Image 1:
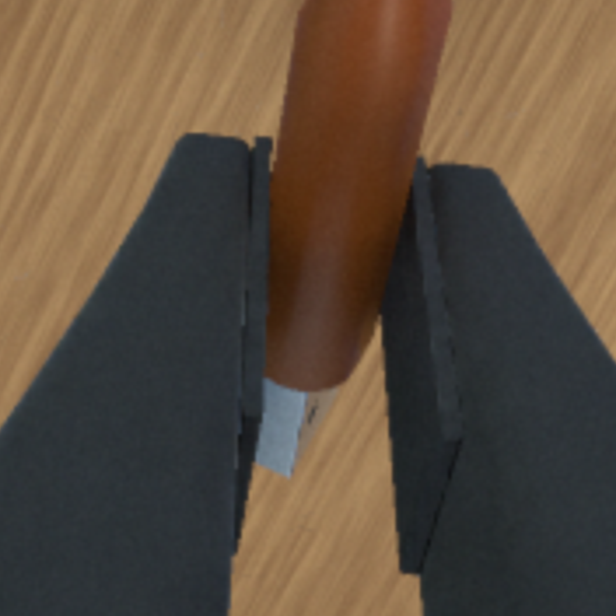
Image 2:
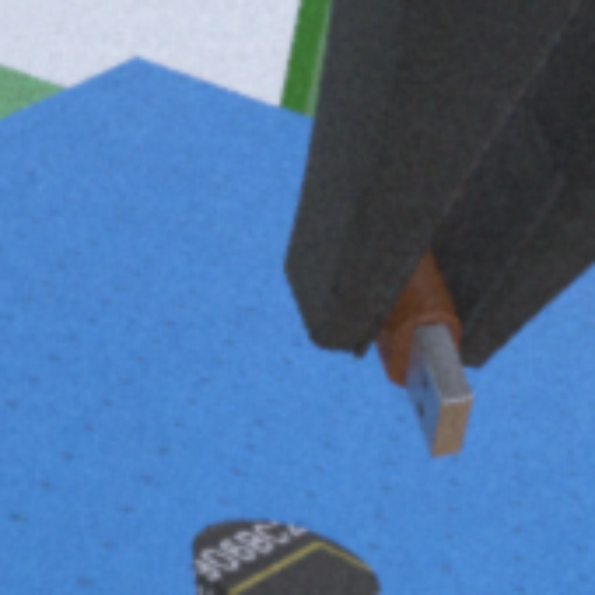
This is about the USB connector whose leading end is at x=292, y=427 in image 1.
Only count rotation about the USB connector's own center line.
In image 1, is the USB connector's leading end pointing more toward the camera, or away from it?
away

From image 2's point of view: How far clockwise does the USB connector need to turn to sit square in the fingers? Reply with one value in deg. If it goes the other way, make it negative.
+23
